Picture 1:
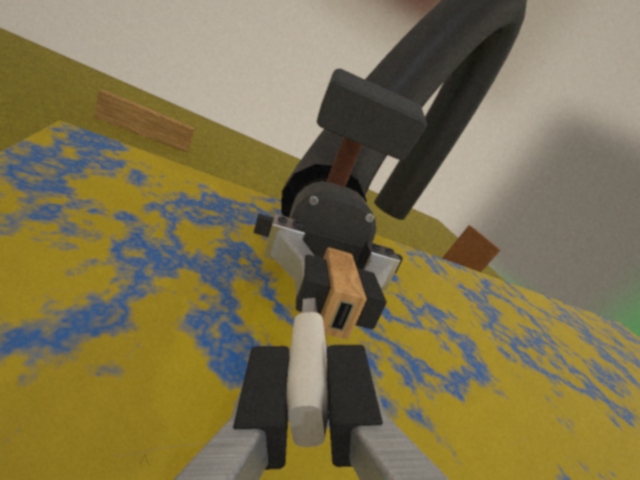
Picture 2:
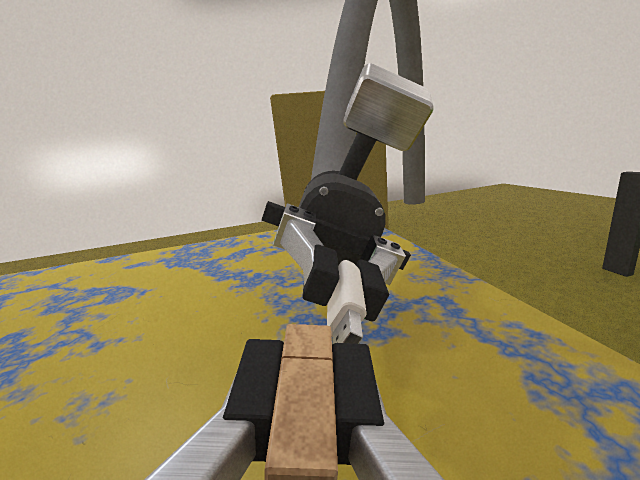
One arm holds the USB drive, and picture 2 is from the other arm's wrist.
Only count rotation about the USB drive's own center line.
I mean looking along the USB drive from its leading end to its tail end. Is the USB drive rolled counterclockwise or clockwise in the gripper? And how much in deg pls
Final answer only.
6 degrees clockwise

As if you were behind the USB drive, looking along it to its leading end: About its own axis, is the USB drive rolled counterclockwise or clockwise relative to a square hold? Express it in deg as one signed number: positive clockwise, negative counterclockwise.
-6

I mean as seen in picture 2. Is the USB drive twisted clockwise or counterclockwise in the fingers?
Clockwise
